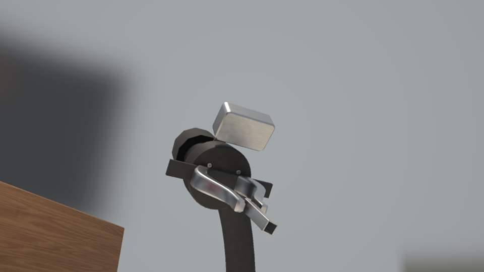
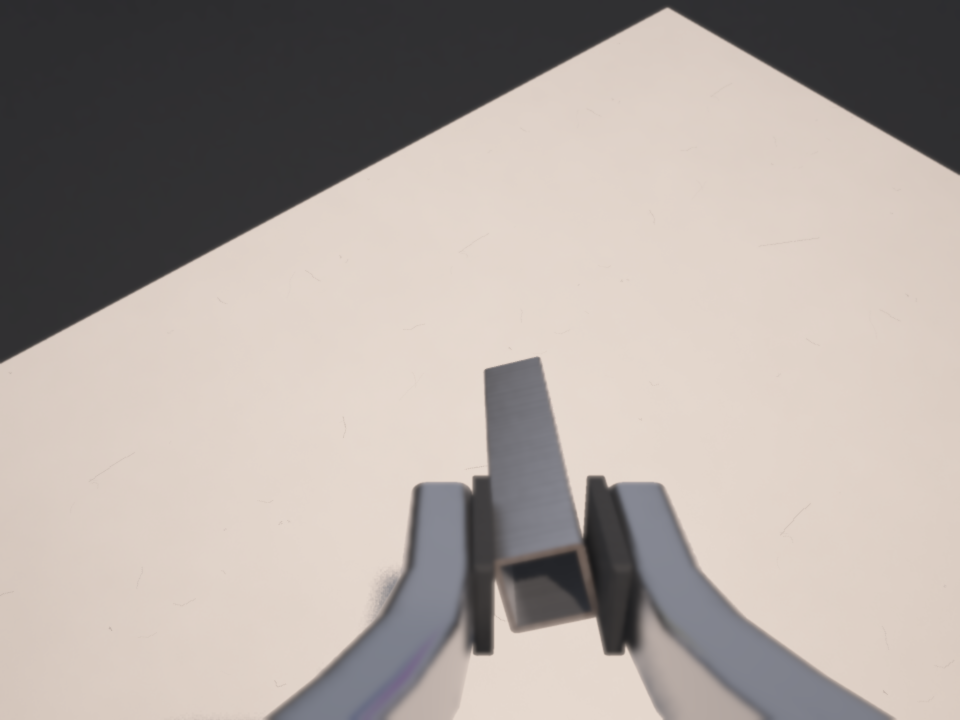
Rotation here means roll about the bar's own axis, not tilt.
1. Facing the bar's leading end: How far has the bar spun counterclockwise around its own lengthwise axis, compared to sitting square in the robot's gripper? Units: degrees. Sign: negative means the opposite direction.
-14
